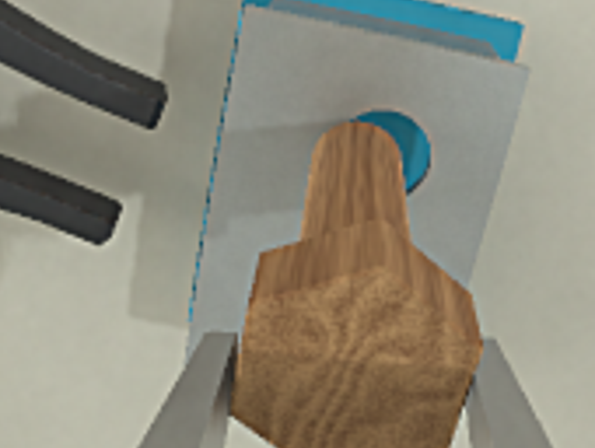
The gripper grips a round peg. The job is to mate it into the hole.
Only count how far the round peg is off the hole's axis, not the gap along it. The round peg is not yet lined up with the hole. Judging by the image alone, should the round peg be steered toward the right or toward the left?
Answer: Toward the right
